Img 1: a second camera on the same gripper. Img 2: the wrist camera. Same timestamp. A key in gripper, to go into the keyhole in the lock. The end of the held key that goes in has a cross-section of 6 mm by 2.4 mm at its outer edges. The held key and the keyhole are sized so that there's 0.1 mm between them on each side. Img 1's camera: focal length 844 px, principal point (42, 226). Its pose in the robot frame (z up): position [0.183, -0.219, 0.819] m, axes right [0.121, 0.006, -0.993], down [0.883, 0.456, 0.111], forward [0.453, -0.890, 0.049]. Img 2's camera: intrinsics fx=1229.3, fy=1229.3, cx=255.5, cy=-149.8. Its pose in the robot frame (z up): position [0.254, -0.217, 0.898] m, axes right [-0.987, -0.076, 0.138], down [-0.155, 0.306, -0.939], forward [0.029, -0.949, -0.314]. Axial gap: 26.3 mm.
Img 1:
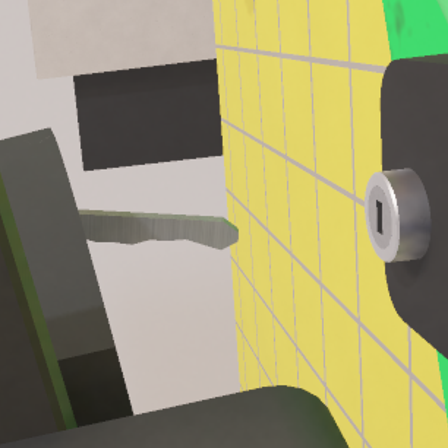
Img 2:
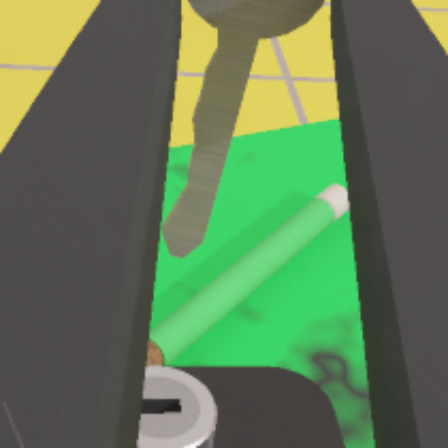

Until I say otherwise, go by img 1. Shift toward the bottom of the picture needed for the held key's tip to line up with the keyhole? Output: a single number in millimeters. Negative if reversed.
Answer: 0

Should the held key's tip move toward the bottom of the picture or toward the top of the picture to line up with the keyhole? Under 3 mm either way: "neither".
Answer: neither

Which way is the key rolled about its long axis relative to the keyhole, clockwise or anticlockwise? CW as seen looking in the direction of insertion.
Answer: Clockwise

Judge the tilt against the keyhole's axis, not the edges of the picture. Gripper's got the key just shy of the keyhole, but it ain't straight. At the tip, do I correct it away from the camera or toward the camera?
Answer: Away

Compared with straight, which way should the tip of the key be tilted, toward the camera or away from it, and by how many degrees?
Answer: Away from the camera, 4.4°

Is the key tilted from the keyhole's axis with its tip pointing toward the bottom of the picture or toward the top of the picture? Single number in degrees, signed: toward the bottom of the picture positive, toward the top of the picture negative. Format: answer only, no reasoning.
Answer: +9.6

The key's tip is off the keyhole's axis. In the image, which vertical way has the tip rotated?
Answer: Down
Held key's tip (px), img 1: (238, 234)
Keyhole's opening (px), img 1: (379, 217)
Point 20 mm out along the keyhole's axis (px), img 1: (272, 229)
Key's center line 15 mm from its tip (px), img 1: (158, 230)
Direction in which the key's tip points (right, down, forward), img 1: [0.99, 0.06, -0.13]
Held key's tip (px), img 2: (176, 252)
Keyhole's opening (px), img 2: (159, 406)
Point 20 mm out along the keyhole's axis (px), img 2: (175, 292)
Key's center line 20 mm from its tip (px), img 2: (212, 120)
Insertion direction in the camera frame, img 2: [-0.14, 0.94, 0.31]
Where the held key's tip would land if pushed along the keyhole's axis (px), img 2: (155, 404)
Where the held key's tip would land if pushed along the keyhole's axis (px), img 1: (378, 219)

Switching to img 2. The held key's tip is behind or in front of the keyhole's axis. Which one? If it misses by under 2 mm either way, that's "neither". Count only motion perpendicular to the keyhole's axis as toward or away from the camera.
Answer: neither
